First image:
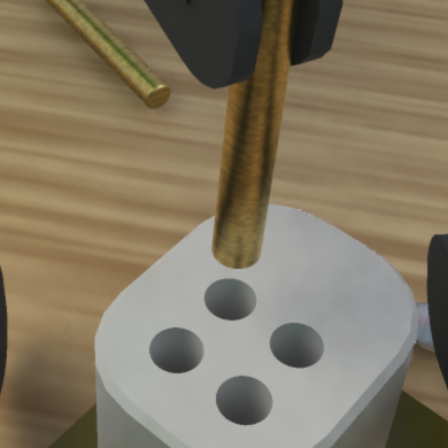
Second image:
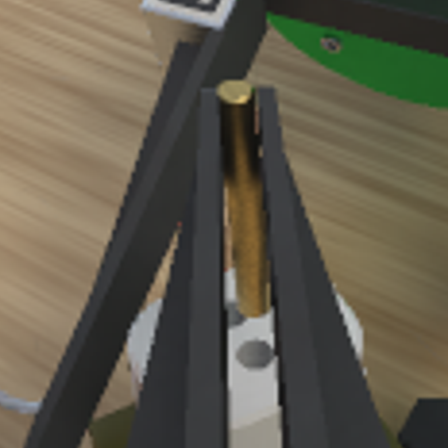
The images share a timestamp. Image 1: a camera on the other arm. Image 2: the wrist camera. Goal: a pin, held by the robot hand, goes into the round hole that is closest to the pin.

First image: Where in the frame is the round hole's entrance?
(230, 299)

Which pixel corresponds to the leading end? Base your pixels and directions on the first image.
(236, 251)

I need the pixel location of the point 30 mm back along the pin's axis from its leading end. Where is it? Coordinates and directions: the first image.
(266, 17)

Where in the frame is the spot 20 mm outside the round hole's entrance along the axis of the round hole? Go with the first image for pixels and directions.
(243, 168)

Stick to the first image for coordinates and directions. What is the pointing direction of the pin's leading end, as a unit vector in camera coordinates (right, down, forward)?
[-0.05, 0.75, 0.66]

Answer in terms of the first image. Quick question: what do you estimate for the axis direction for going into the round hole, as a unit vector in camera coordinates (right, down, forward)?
[-0.03, 0.75, 0.66]

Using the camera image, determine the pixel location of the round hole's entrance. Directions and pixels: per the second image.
(255, 354)

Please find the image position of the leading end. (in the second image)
(254, 306)

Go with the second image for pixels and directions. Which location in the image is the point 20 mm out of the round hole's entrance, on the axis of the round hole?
(247, 255)

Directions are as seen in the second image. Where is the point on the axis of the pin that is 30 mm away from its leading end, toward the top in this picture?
(239, 142)

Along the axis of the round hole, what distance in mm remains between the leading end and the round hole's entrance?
9.1 mm

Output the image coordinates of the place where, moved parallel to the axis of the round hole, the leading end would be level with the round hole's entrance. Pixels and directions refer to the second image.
(258, 349)

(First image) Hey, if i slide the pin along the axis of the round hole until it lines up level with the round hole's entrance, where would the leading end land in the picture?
(230, 306)

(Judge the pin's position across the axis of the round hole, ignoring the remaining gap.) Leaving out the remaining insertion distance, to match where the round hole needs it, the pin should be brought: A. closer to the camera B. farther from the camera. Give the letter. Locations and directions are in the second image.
A

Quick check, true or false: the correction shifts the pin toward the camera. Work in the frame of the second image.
True

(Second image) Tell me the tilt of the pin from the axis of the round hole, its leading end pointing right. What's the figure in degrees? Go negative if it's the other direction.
1

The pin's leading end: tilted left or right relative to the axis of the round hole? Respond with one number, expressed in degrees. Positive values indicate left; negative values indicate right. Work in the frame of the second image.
-1

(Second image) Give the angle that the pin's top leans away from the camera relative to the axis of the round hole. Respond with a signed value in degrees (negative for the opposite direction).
1

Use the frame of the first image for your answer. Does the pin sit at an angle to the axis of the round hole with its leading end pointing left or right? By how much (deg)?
Left, 1 degree
